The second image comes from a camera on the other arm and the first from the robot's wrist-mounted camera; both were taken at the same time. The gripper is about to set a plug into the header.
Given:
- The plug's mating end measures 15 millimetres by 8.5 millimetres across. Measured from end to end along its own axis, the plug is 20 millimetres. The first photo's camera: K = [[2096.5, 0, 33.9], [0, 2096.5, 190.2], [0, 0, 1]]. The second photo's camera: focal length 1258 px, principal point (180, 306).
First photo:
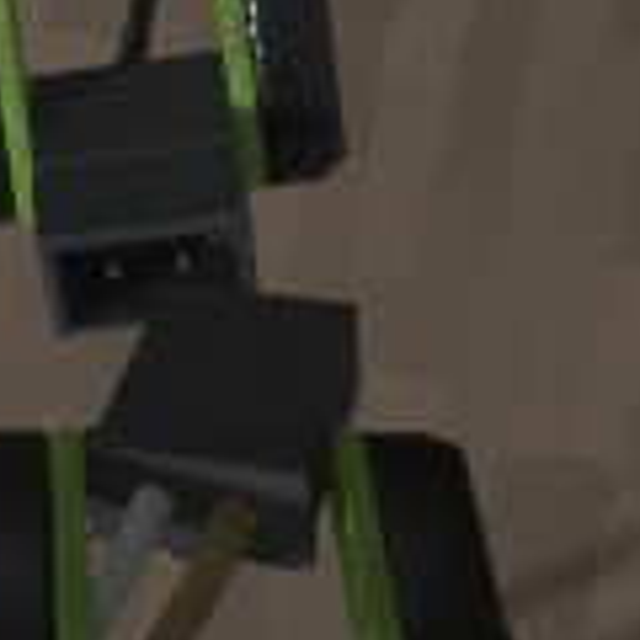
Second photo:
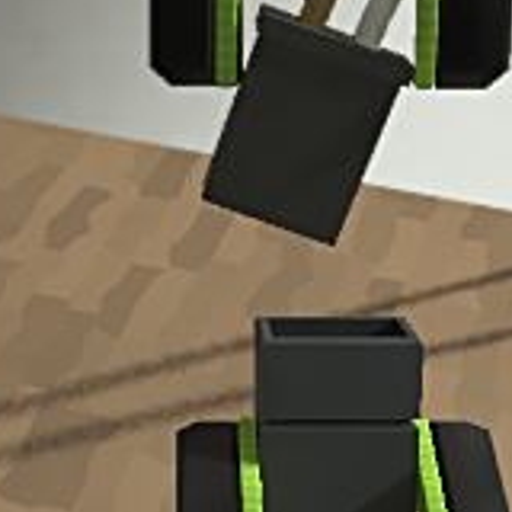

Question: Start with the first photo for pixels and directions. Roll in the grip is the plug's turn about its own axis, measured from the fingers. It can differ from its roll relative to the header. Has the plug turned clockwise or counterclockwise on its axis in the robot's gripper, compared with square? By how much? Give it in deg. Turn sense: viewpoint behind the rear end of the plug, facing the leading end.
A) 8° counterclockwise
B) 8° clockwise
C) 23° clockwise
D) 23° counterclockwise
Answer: A
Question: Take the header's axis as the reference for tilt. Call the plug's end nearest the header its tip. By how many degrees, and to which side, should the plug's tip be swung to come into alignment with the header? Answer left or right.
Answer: 20 degrees, left
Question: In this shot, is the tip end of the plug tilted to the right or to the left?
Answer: It's tilted to the right.
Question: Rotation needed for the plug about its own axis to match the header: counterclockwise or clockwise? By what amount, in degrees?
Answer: 2° counterclockwise
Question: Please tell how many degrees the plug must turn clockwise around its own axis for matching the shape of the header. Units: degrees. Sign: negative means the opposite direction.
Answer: -2
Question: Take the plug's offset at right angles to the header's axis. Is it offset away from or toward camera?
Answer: Toward
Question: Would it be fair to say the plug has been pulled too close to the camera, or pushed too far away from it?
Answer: pulled
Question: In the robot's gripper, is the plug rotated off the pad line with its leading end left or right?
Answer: Right
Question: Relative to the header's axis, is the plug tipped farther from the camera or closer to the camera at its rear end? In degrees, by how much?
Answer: 7° closer
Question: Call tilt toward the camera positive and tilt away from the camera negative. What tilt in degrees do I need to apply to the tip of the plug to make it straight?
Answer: +7°
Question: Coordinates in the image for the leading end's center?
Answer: (264, 333)
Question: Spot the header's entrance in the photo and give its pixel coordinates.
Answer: (150, 278)
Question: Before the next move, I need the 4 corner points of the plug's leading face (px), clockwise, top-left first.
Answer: (167, 279), (358, 300), (360, 388), (175, 365)
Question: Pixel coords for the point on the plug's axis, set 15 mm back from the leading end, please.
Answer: (214, 458)
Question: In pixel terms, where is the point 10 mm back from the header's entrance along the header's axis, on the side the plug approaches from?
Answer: (158, 361)
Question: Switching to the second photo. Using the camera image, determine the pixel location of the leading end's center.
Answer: (266, 213)
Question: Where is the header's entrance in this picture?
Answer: (336, 328)
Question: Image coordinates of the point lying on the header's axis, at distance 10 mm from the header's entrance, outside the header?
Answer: (338, 243)
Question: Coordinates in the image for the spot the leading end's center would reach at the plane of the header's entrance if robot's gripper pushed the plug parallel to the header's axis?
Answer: (264, 340)
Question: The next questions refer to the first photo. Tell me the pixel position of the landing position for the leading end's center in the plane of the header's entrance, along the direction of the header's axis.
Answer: (245, 214)
